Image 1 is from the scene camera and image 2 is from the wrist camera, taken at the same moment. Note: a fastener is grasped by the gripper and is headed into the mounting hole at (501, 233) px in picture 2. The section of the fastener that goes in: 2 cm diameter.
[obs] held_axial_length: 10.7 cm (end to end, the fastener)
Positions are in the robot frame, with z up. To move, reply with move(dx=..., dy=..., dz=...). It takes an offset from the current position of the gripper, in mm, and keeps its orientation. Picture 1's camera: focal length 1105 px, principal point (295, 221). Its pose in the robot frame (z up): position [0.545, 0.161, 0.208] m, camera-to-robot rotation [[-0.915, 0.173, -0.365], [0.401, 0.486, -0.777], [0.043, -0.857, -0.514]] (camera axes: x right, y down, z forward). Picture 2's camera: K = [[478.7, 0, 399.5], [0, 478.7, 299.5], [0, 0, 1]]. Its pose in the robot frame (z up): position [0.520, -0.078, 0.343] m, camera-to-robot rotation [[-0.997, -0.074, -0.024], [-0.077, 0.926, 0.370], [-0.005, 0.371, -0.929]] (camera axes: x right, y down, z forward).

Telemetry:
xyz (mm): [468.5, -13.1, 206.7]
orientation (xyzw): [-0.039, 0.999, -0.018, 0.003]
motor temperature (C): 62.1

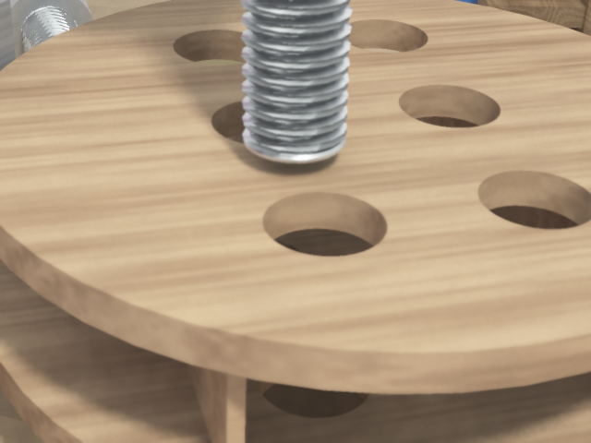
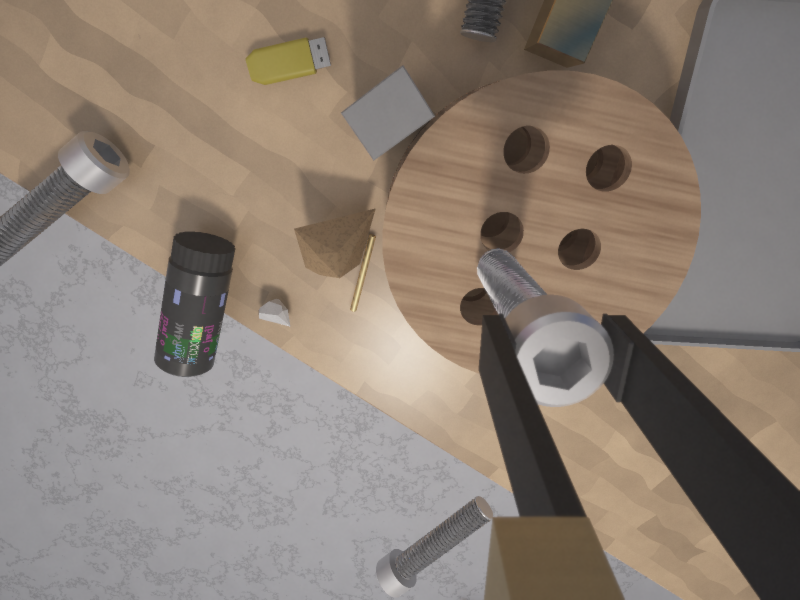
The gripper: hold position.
move(dx=0.0, dy=0.0, dz=0.0)

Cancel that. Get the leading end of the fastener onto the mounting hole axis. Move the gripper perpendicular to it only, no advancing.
move(dx=-0.9, dy=-16.7, dz=0.0)
